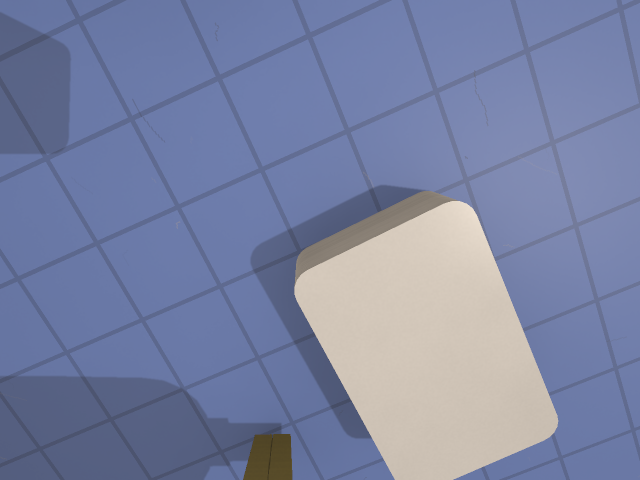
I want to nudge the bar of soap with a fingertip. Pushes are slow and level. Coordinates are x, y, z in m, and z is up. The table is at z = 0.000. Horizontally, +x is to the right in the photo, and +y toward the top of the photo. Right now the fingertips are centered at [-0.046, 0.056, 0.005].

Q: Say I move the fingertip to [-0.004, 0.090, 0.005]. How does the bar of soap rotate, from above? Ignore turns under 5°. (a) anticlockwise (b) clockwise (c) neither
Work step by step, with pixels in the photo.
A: The push goes from [273, 453] to [403, 361].
In the photo, it goes mostly right.
The center of mass is at [421, 340]. Projected to the push's height, it's at [416, 331].
The push's line passes below the center of mass.
Pushing right, below the center of mass, turns it counterclockwise.
Answer: a
